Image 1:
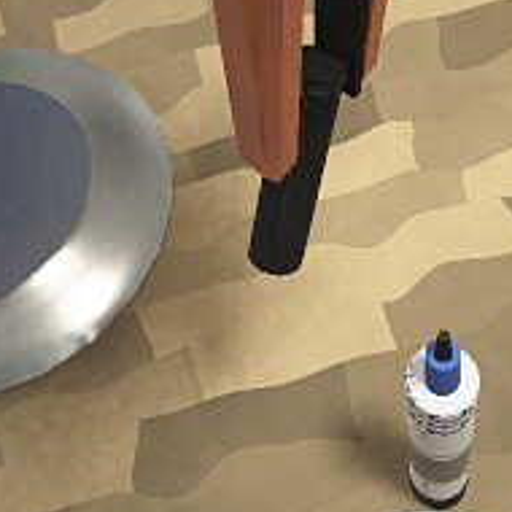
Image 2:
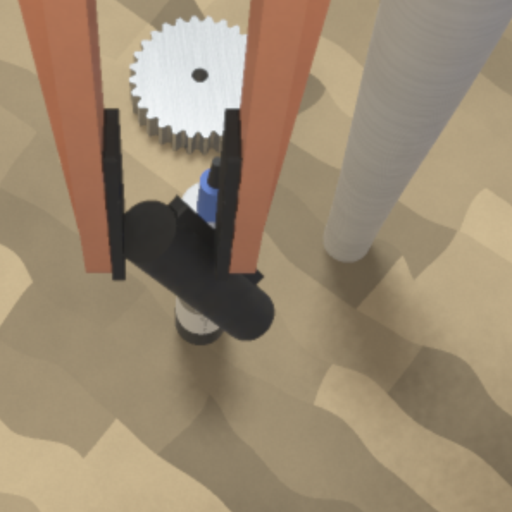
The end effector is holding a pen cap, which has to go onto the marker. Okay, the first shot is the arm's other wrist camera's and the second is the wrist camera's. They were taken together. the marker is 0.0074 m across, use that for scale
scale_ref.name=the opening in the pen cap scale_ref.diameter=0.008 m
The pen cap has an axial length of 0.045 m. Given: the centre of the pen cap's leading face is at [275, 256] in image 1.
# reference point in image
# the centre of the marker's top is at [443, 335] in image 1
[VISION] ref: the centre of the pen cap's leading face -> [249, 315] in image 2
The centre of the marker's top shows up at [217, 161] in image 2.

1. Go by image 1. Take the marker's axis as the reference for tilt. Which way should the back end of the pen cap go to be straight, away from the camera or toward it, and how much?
Toward the camera, 19 degrees.
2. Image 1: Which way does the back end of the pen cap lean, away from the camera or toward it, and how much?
Away from the camera, 19 degrees.
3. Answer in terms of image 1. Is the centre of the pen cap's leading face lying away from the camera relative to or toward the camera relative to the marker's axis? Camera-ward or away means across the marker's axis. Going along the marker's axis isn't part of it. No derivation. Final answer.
away
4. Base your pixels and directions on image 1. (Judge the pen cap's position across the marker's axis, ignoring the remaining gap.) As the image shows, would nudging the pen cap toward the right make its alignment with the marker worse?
No
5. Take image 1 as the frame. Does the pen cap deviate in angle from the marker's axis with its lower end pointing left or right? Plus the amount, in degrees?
17° left
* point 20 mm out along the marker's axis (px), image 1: [445, 290]
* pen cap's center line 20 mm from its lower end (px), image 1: [292, 177]
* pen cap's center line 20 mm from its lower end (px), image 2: [208, 281]
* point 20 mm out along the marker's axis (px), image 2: [222, 113]
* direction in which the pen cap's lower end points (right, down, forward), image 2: [0.43, 0.34, 0.84]
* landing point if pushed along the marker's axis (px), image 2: [248, 319]
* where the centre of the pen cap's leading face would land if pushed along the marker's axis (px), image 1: [276, 262]
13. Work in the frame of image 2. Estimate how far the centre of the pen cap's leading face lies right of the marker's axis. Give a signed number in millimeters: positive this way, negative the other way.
+11.1
